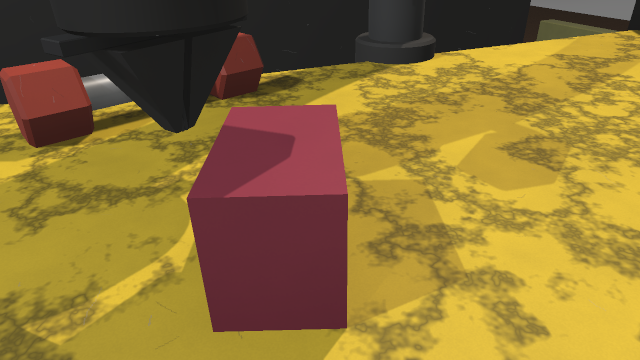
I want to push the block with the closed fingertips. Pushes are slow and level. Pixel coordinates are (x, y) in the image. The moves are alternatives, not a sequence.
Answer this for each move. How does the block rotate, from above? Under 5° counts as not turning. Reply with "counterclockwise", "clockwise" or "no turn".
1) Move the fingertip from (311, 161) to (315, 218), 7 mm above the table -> clockwise
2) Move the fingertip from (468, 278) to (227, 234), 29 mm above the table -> clockwise
